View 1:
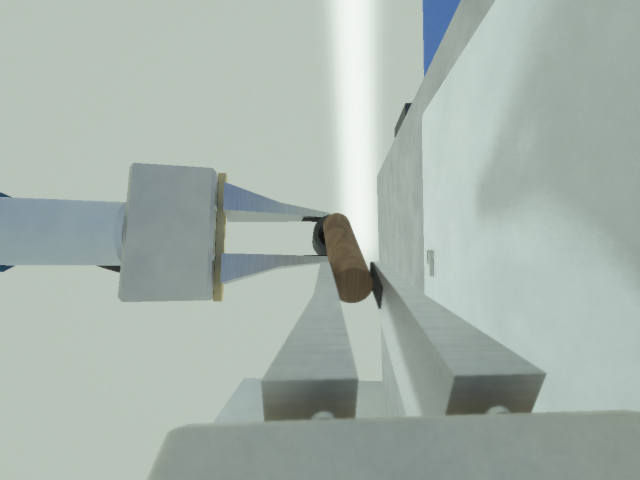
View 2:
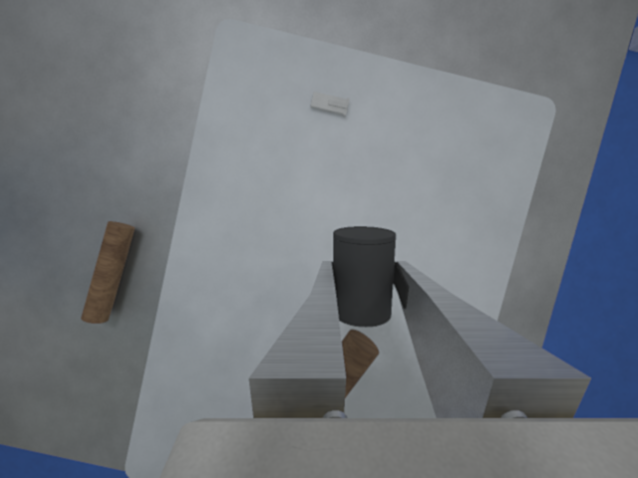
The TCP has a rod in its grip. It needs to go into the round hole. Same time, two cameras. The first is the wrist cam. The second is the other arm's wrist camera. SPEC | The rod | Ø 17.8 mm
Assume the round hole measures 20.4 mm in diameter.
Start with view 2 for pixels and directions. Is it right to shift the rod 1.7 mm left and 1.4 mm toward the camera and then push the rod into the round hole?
No. Swing the rod's rear end 32° right and 6° away from the camera, pivoting on its tip. Then make that move, and push it straight in.
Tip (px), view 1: (336, 225)
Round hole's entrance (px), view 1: (332, 233)
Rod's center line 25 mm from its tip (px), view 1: (340, 240)
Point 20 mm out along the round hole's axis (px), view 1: (335, 227)
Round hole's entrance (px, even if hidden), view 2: (361, 312)
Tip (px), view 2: (364, 341)
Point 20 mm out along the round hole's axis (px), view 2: (360, 349)
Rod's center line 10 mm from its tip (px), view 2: (352, 357)
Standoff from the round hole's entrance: 16.3 mm
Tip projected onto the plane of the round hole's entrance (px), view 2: (365, 311)
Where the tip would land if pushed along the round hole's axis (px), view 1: (334, 230)
